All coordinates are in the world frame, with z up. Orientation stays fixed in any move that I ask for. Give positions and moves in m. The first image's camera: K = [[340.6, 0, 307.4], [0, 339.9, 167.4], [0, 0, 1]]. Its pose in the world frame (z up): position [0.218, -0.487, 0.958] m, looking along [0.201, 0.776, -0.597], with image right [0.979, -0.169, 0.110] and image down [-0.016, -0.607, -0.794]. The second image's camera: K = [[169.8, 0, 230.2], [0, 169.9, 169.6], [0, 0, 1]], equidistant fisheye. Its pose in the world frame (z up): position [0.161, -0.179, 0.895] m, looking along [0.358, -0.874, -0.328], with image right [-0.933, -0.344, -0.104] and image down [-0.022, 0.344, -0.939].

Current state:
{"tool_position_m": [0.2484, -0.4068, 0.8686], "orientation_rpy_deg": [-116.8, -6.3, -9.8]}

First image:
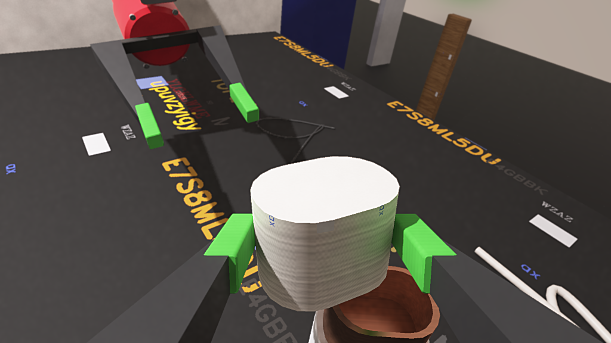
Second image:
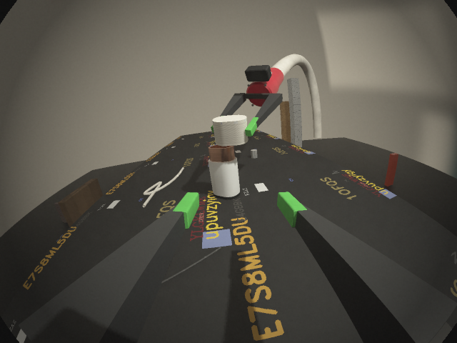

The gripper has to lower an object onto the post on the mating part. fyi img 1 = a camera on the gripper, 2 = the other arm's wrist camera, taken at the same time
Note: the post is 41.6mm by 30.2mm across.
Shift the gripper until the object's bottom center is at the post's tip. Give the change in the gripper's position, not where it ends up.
[0.0233, -0.0099, -0.0098]

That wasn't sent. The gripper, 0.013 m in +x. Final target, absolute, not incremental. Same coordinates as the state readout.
[0.2614, -0.4068, 0.8686]
